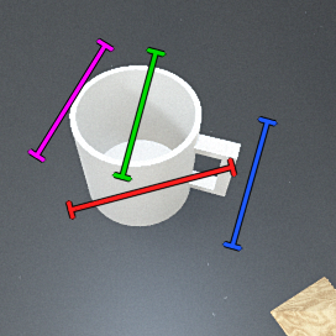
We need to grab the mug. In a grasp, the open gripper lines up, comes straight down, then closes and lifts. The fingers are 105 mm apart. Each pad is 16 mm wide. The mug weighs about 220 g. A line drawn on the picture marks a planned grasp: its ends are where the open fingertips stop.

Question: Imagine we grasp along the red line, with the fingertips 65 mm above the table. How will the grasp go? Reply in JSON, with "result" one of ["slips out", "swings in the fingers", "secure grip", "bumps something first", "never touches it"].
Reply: {"result": "bumps something first"}
